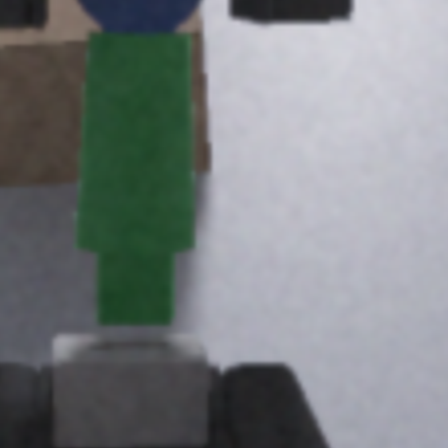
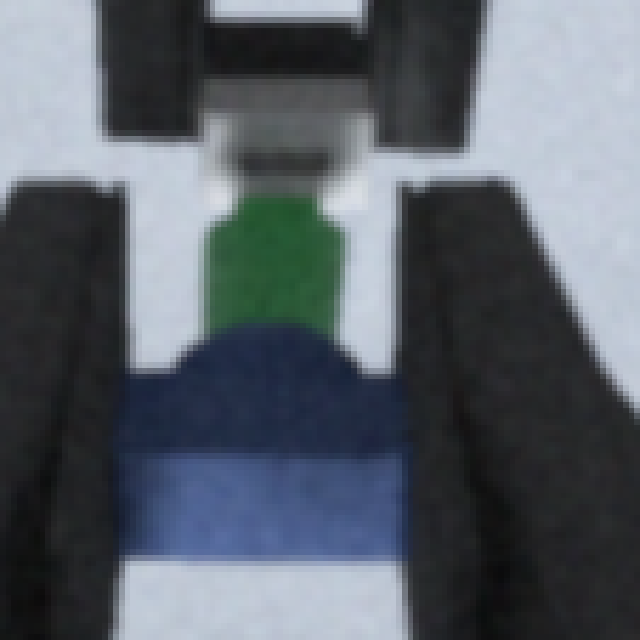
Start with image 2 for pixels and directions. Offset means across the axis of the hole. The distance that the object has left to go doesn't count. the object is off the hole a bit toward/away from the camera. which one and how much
away, 3 mm

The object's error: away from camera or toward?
Away from the camera.

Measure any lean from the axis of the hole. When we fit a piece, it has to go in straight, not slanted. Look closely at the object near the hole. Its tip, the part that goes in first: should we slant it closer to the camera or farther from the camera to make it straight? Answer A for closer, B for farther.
A

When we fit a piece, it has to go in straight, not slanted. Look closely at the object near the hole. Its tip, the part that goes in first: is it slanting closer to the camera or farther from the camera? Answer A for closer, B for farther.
B

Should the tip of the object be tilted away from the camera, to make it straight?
No
